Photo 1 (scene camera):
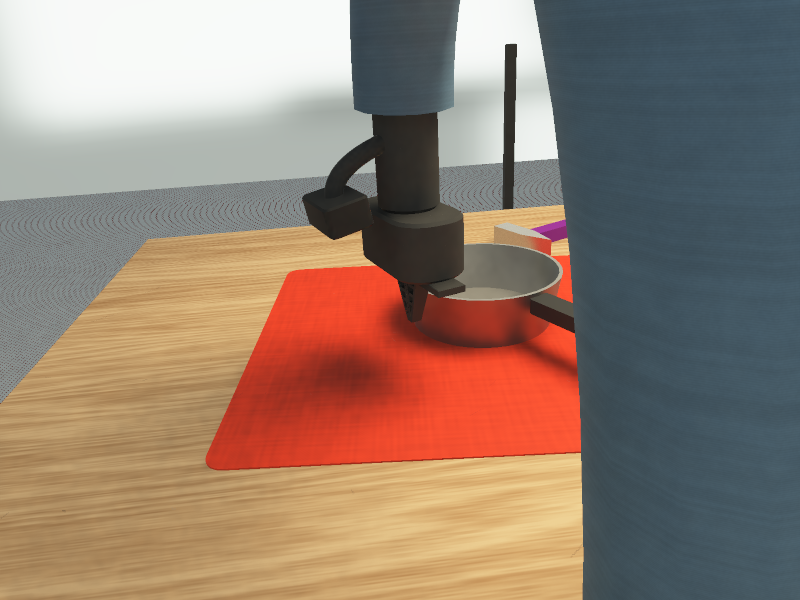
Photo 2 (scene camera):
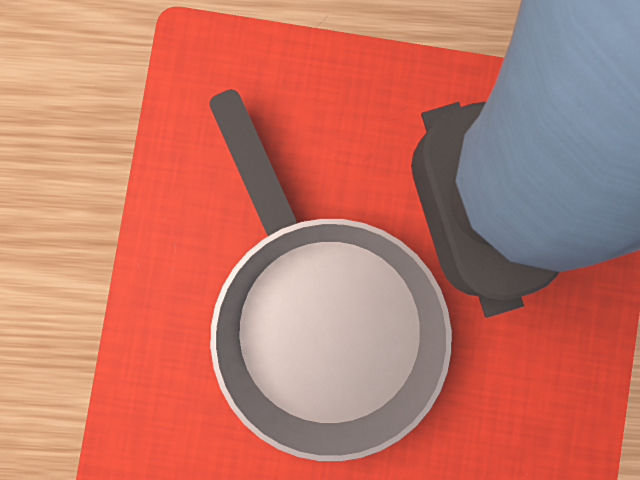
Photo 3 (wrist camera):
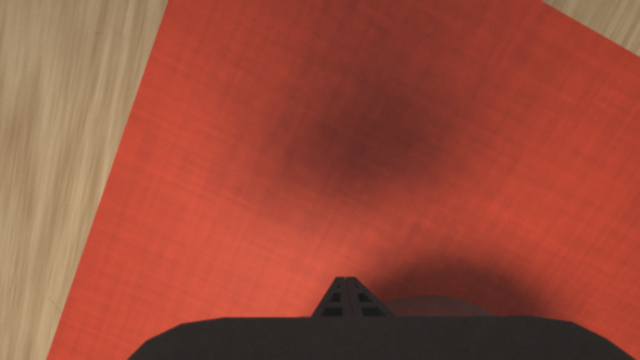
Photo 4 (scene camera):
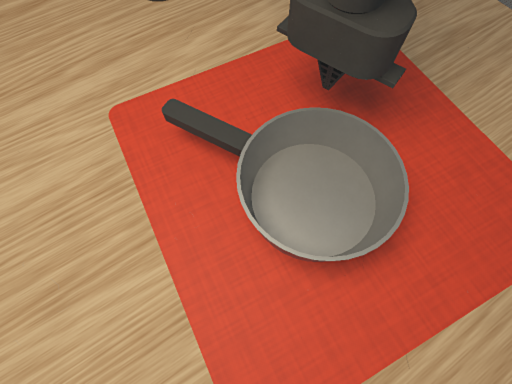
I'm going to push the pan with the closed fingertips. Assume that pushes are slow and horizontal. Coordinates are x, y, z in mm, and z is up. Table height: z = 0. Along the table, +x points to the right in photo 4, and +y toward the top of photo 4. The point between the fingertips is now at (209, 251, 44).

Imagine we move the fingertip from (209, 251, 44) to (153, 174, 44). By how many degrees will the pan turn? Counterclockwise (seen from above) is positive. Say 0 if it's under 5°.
25
